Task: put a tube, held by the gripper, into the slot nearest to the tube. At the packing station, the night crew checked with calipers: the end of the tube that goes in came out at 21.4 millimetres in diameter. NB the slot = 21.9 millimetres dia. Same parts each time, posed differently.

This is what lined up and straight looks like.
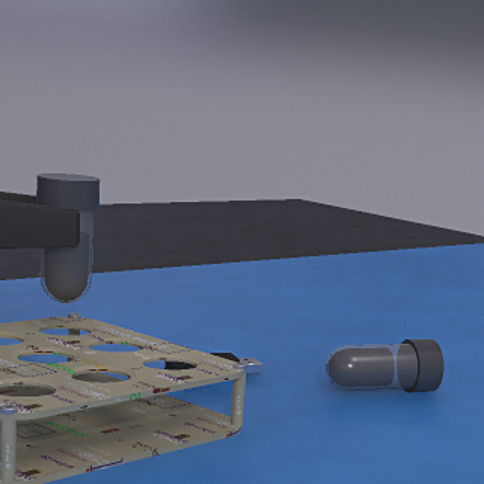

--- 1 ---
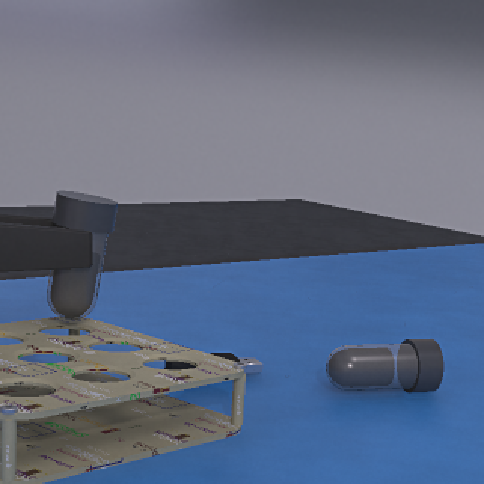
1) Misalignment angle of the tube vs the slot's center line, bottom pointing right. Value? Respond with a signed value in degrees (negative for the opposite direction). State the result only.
-7
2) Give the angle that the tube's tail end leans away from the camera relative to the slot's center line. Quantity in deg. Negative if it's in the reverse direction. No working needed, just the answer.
0
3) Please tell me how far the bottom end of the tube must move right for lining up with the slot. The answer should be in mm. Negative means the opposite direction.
-1.4

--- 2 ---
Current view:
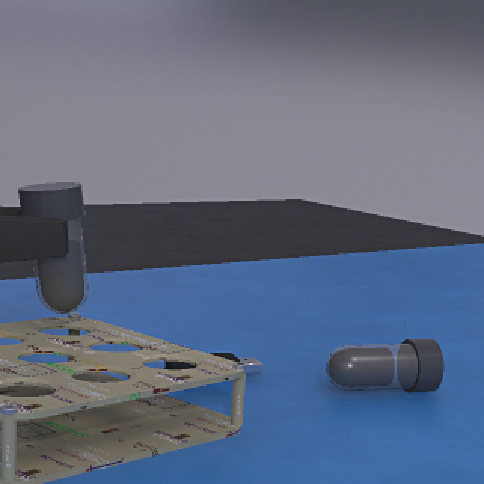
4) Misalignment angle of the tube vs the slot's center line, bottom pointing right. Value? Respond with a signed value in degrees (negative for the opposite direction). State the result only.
8
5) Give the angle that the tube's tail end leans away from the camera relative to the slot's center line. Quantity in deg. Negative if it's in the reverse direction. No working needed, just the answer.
0
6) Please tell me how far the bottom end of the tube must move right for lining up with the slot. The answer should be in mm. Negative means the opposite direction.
-0.3

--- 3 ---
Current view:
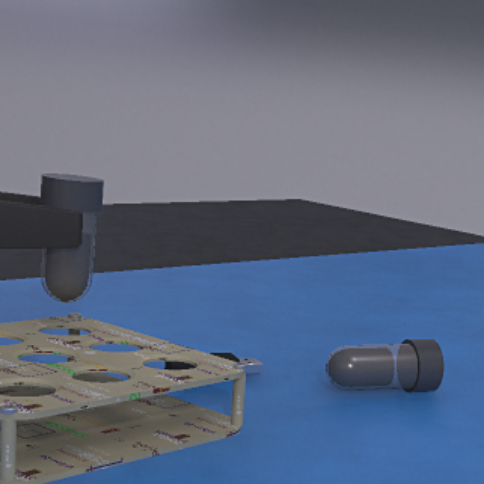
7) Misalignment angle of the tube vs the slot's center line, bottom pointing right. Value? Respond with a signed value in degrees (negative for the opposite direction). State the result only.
-2
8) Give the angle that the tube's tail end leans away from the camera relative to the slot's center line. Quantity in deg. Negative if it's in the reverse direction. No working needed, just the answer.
1
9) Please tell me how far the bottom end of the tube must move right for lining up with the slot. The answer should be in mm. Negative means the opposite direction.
0.1

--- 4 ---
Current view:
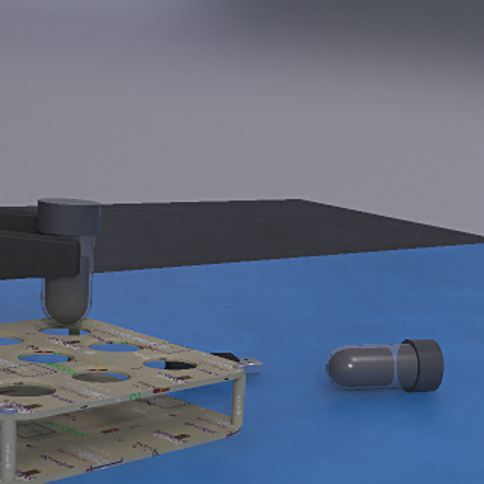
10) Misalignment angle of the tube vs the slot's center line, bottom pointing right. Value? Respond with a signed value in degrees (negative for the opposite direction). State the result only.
0
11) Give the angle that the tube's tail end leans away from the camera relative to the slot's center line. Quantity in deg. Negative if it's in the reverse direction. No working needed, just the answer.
2
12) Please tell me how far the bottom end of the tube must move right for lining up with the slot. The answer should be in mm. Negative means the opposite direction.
-0.4

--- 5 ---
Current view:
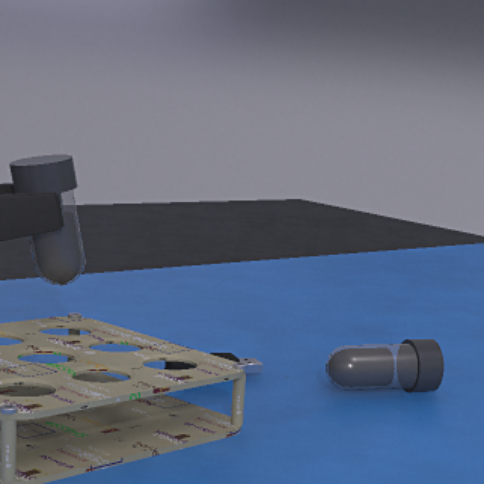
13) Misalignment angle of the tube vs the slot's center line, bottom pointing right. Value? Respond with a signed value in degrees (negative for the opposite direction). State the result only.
11
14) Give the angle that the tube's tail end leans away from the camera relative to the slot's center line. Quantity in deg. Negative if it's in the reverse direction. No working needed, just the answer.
-2
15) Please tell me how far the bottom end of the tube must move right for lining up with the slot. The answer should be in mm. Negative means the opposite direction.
1.0

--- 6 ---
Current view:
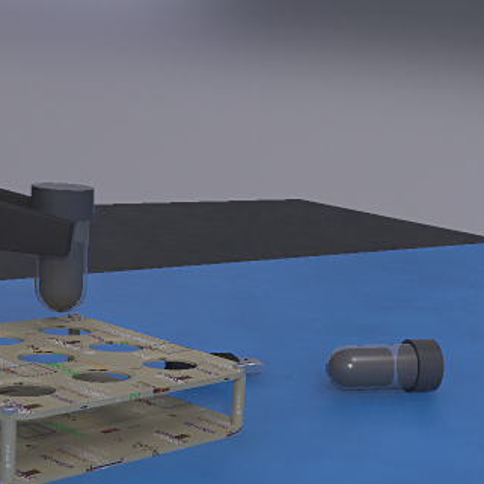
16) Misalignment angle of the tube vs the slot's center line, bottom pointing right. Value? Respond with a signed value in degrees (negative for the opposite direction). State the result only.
0
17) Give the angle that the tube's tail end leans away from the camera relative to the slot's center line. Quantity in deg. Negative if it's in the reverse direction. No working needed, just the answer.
0
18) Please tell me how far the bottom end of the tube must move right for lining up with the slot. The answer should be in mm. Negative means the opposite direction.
2.0

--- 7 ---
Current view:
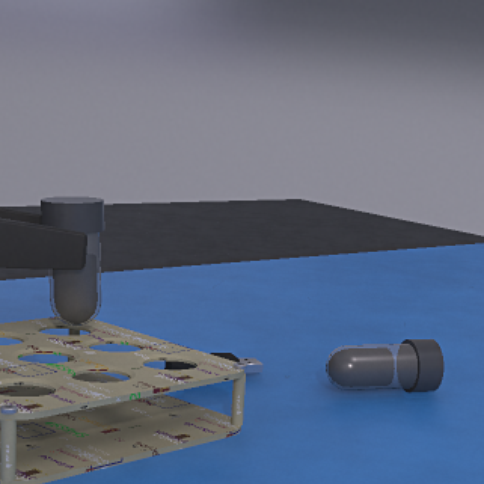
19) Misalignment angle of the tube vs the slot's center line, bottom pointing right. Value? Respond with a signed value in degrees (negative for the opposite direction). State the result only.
3
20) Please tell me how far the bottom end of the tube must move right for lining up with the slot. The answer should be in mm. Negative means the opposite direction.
-4.9
